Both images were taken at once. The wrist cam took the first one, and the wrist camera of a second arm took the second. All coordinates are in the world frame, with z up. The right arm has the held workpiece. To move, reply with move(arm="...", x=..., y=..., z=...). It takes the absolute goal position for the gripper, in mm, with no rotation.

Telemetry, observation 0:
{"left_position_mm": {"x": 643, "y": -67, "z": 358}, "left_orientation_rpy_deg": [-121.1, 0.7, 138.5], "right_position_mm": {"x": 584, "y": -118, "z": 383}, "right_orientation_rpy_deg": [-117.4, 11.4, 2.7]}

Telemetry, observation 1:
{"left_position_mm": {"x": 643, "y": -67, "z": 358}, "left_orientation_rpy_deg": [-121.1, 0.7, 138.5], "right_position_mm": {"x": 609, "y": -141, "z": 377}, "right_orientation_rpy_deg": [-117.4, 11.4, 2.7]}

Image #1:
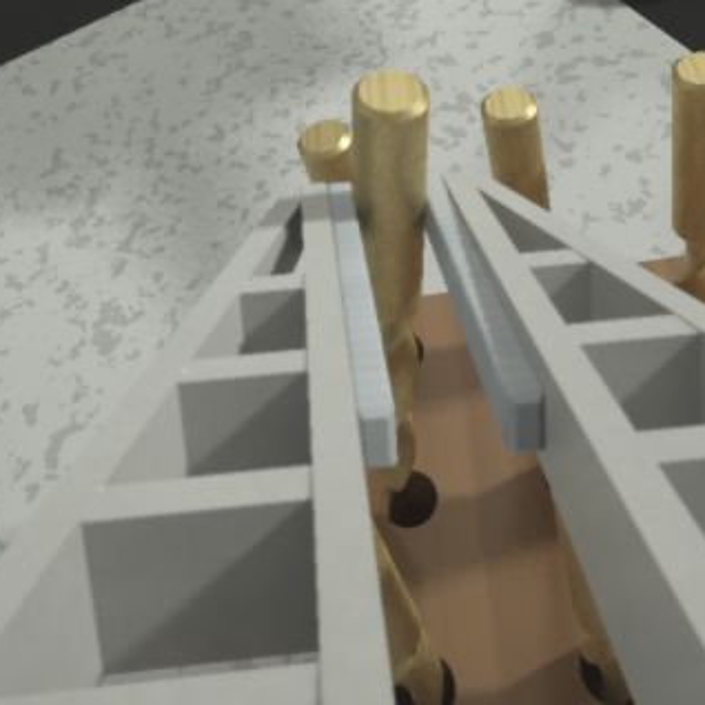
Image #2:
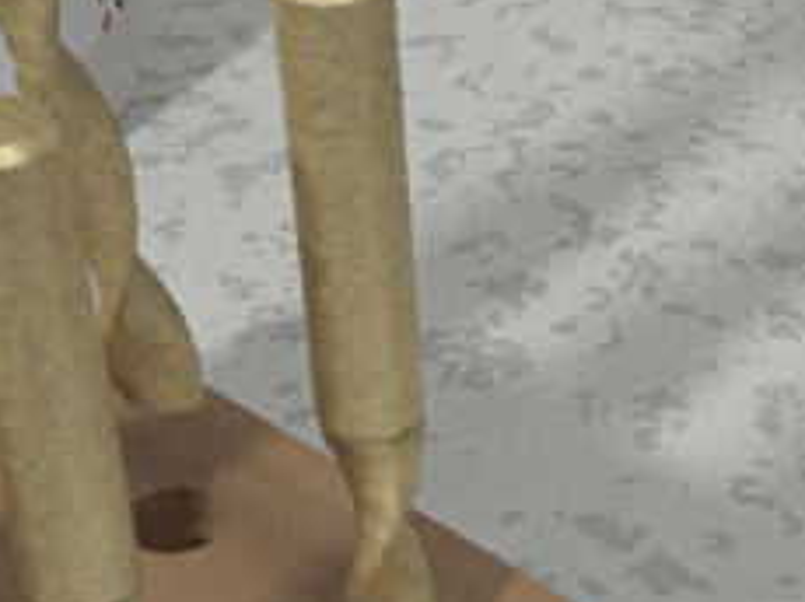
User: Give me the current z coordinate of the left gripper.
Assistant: 358
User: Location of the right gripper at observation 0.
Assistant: {"x": 584, "y": -118, "z": 383}
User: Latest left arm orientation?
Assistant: [-121.1, 0.7, 138.5]
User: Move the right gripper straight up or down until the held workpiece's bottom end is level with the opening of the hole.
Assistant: move(arm="right", x=609, y=-141, z=367)
